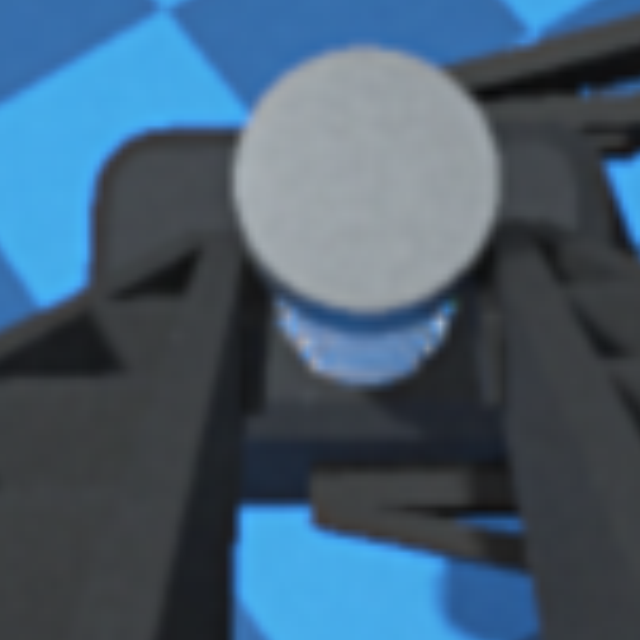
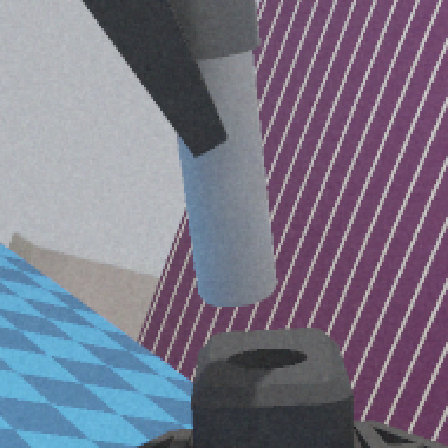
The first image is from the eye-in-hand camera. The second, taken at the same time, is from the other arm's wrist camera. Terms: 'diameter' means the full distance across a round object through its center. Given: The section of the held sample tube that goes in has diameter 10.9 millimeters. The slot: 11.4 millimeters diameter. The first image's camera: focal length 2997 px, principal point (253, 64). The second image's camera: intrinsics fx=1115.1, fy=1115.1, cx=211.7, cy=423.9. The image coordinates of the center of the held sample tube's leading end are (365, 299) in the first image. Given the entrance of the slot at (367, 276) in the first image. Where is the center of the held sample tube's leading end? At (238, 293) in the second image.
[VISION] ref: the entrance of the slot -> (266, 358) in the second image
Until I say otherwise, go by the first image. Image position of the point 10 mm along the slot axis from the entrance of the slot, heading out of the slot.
(341, 243)

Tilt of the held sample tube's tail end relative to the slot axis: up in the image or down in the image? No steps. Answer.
Down

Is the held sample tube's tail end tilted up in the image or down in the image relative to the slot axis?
Down

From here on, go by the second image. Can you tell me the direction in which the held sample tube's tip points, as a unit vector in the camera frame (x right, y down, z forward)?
[0.12, 0.88, 0.46]

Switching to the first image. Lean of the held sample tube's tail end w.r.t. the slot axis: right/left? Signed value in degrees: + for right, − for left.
10

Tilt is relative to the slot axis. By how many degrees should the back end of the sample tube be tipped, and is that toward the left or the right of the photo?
10°, toward the left.

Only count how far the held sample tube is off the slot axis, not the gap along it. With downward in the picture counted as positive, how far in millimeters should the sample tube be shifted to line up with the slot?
-3.6 mm

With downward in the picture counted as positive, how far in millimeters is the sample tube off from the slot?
+3.6 mm

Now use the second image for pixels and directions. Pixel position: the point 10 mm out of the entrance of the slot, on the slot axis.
(263, 289)

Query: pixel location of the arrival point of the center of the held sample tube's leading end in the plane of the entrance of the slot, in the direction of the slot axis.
(241, 362)

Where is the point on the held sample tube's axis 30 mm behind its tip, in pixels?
(210, 70)

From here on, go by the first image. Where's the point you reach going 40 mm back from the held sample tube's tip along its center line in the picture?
(366, 186)

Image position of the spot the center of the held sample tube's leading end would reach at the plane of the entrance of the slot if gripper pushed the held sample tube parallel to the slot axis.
(390, 329)

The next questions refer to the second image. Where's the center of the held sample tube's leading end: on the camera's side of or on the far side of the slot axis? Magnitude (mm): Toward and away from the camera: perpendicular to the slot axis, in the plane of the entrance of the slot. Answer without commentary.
Camera's side, 1.6 mm
